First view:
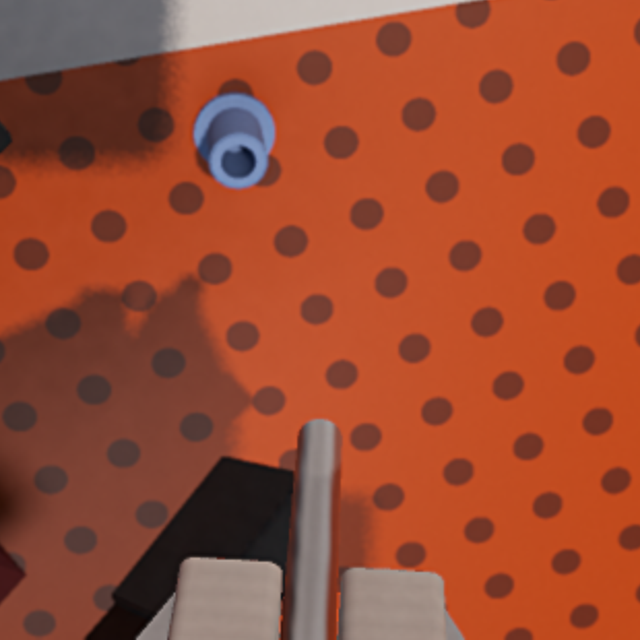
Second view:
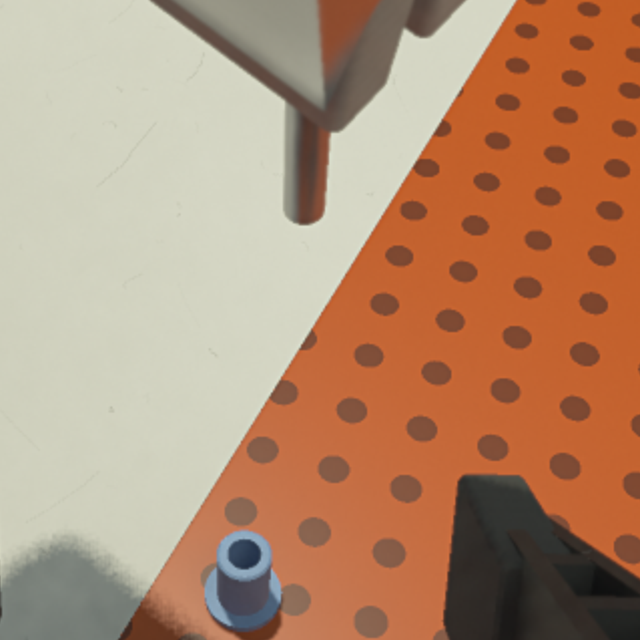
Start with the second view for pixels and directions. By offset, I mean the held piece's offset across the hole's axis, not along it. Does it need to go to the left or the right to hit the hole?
left

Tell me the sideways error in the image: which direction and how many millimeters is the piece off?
Right, 4.6 mm

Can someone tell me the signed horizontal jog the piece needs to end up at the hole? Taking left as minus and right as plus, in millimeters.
-4.6 mm

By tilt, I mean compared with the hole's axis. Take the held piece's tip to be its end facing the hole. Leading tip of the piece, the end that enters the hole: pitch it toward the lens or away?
Toward the lens

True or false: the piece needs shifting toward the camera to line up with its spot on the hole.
True

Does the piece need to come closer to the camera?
Yes.

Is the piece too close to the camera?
No.
